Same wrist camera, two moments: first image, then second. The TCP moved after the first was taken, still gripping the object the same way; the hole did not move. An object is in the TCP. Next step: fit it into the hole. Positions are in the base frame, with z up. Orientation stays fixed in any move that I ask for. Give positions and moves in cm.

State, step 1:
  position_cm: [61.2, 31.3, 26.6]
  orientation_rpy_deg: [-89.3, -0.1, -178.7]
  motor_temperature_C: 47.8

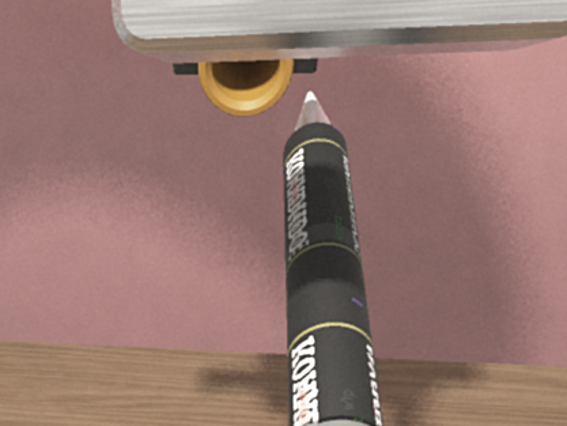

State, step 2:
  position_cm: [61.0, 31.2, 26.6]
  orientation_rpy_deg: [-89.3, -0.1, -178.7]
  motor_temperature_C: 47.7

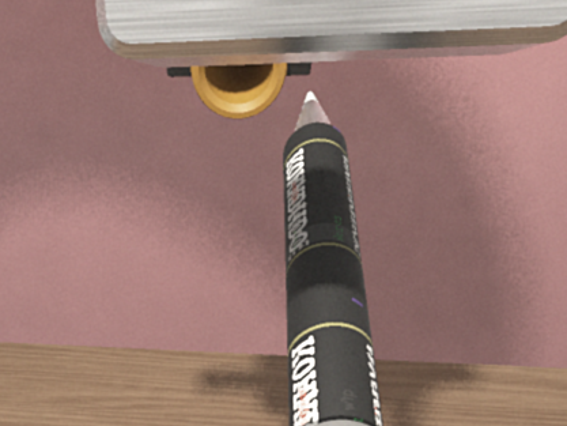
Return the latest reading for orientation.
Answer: [-89.3, -0.1, -178.7]
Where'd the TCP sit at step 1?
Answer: [61.2, 31.3, 26.6]
